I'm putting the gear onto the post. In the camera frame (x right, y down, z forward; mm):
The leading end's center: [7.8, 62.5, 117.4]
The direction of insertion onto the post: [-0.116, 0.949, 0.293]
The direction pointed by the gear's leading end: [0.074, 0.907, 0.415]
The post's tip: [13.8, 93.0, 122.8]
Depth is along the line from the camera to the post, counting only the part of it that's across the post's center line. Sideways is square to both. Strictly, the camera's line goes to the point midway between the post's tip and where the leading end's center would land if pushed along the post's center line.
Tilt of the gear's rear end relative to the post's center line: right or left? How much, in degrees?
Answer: 9° left
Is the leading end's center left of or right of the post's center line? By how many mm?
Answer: 10 mm left
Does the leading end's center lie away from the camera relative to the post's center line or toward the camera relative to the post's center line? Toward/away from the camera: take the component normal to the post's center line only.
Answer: away
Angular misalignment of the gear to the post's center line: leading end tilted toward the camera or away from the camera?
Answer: away
